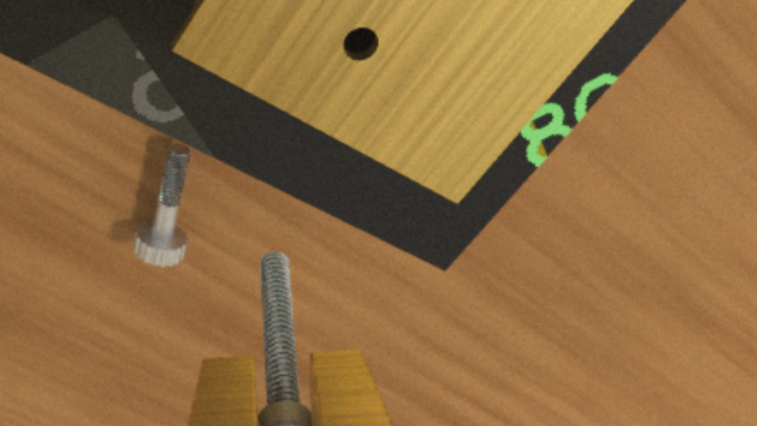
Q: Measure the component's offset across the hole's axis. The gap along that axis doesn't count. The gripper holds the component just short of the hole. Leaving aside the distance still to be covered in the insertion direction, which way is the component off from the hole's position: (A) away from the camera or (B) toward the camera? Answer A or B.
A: A
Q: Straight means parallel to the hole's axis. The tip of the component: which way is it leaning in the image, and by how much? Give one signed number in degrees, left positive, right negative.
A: -6°
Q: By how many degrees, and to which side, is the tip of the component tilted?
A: 6° to the right
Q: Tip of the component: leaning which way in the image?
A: Right
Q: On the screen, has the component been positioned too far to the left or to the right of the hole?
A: It has been positioned too far to the left.
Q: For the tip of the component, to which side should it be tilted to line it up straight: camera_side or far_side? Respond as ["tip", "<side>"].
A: ["tip", "far_side"]
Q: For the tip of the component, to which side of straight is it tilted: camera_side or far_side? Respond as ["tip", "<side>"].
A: ["tip", "camera_side"]
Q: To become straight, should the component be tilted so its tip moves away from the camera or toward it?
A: It should be tilted so its tip moves away from the camera.
